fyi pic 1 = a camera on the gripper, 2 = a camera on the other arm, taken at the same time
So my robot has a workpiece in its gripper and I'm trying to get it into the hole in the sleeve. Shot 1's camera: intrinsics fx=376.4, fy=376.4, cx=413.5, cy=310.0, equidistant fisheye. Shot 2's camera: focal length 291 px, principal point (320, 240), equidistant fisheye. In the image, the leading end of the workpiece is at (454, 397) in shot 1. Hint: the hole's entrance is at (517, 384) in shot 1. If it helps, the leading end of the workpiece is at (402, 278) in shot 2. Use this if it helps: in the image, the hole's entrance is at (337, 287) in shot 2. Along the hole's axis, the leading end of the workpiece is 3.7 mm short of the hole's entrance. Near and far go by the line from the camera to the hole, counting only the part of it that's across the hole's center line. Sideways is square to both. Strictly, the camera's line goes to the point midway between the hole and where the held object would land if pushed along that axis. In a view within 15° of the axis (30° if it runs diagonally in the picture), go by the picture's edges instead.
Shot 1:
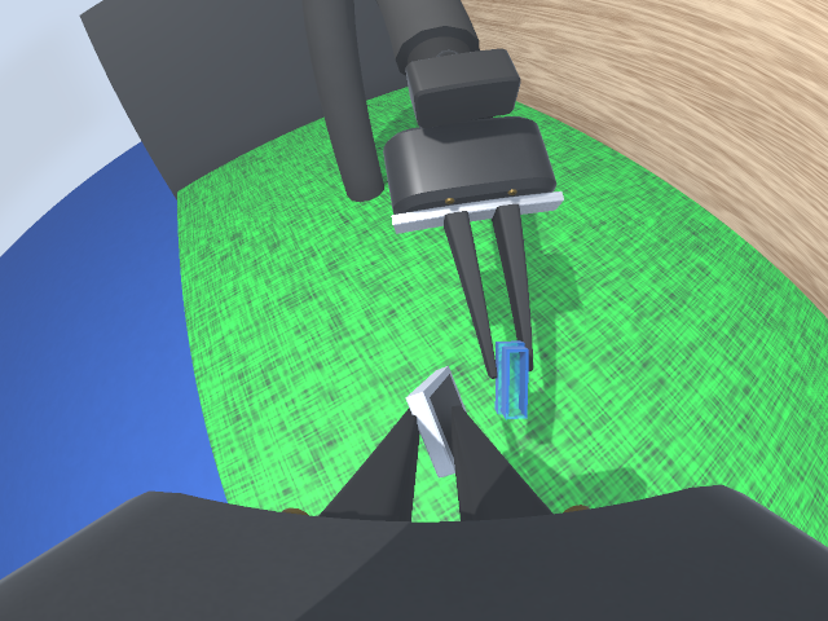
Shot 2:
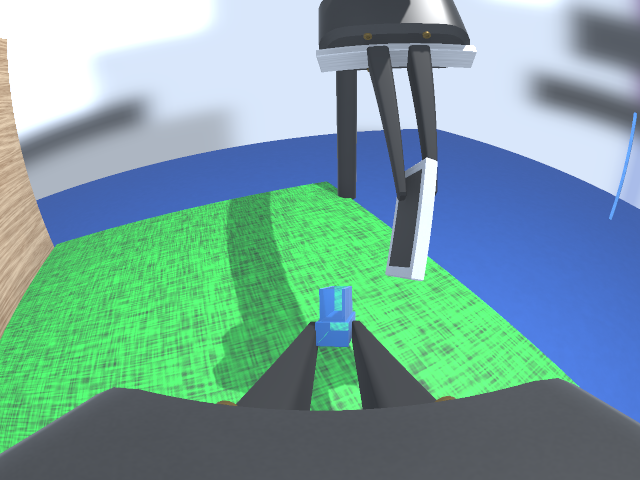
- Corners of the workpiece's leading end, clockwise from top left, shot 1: (438, 370), (448, 367), (469, 423), (459, 426)
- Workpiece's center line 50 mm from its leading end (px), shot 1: (433, 431)
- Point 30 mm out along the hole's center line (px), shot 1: (533, 400)
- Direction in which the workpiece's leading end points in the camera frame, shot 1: [0.24, -0.01, 0.97]
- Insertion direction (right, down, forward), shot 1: [0.05, -0.01, 1.00]
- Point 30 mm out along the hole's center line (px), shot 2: (336, 223)
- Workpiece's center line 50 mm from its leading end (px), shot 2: (416, 177)
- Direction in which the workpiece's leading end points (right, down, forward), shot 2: [-0.18, 0.98, -0.08]
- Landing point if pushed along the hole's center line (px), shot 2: (402, 285)
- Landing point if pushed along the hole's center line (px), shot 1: (453, 395)

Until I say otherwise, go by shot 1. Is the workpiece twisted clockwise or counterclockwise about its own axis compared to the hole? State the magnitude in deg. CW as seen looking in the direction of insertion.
Counterclockwise, 20.9°

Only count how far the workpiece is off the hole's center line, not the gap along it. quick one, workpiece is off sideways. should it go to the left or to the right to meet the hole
to the right

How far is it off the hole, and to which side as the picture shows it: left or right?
28.5 mm to the left

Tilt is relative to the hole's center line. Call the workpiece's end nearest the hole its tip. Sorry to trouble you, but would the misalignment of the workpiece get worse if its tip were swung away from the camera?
Yes

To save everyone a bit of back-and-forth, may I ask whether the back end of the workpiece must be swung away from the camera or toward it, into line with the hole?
Away

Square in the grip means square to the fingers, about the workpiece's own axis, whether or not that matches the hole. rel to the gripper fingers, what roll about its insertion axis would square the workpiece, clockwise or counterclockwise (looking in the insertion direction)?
clockwise

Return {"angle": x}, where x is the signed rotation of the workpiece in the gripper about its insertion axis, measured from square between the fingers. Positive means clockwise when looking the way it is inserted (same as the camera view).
{"angle": -20.8}

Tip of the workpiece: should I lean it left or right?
Left.

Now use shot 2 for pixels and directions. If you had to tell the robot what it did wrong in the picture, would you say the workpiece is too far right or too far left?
I'd say it's too far right.

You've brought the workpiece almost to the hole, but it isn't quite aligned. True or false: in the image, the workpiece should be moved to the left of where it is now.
True
